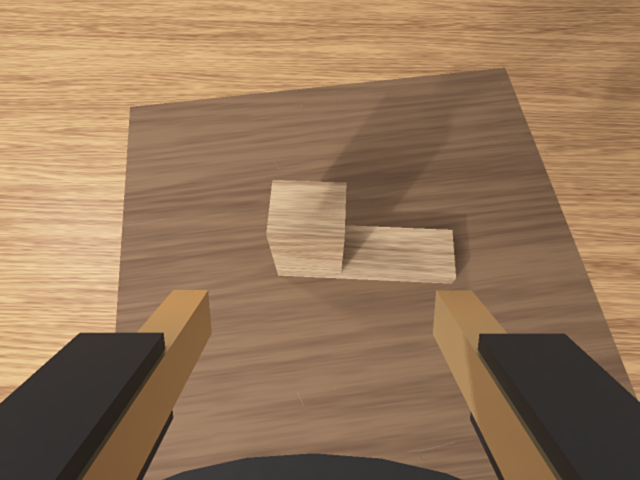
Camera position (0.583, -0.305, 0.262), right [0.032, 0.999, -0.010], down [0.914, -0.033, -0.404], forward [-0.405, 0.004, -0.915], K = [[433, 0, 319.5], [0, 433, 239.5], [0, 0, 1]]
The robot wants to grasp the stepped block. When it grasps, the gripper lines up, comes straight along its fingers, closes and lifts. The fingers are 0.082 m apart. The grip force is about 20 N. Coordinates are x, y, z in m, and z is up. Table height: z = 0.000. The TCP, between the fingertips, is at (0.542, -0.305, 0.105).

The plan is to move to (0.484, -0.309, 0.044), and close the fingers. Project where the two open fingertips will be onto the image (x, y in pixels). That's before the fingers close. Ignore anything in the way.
(238, 235) and (387, 235)

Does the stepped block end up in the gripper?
Yes.

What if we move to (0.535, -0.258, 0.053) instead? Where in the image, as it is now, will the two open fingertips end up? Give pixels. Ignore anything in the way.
(334, 318) and (503, 319)

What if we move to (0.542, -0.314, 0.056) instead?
(216, 337) and (389, 337)

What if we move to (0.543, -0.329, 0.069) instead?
(177, 334) and (361, 335)

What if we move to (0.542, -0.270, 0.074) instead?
(307, 325) and (495, 326)

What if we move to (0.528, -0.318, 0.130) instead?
(155, 247) and (403, 247)

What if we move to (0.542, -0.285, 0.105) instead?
(265, 307) and (487, 308)

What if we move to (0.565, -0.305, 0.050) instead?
(236, 386) and (412, 387)
